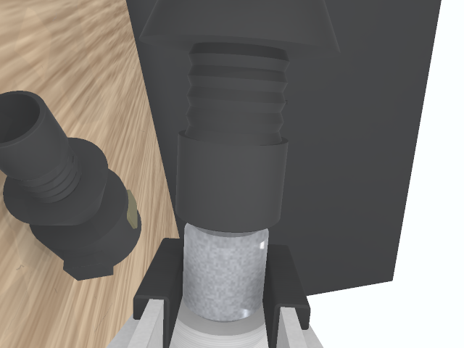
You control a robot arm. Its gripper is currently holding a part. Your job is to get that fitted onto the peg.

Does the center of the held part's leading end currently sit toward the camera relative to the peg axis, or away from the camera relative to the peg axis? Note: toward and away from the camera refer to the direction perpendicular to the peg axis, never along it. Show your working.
Leading end at [227, 212], peg at [227, 222]
Gap along the axis ≈ 3.6 mm
Pushed straight on, it lands at [227, 225]
Its miss has a component of 2.9 px toward the camera
Scale that way ≈ 1.47 px/mm
Offset = 2.9 / 1.47 = 2.0 mm
=> toward
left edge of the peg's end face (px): [192, 220]
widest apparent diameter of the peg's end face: 70 px
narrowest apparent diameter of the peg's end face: 27 px
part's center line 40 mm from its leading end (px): [239, 52]
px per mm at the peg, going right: 3.7
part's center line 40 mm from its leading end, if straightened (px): [237, 52]
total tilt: 2°
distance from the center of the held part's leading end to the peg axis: 2.0 mm
